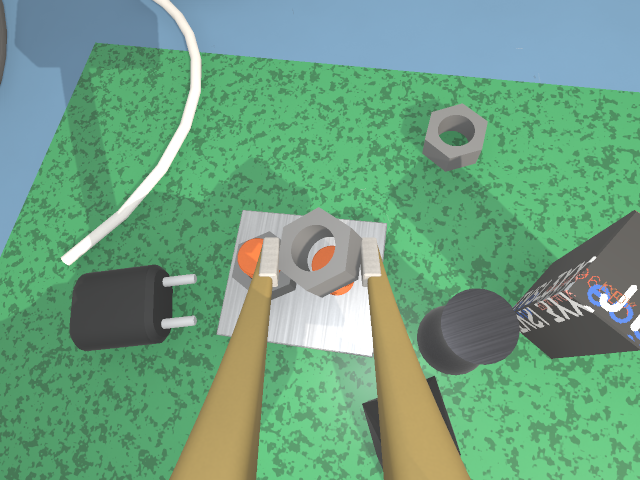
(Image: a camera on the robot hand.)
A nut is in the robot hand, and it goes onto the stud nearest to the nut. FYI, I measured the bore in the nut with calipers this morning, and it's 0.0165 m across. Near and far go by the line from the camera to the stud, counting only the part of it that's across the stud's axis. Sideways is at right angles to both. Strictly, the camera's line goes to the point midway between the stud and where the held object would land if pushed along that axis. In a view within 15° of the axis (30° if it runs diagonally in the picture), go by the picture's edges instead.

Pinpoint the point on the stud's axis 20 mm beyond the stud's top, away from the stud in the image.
(324,249)

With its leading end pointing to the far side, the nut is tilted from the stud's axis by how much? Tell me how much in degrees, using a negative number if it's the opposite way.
-7.1

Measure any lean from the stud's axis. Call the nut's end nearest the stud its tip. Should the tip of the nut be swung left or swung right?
It should be swung left.

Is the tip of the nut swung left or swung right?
It's swung right.

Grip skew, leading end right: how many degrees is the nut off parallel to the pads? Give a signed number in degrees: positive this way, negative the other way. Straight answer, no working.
+23.3

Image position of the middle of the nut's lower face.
(327,258)

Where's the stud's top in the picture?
(330,264)

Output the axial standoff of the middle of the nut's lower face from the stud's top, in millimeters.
10

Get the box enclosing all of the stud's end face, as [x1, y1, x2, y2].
[312, 246, 349, 282]

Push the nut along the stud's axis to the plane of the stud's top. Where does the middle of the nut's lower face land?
(330,264)

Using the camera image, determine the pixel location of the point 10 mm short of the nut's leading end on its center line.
(316,250)

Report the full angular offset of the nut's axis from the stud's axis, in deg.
15.7
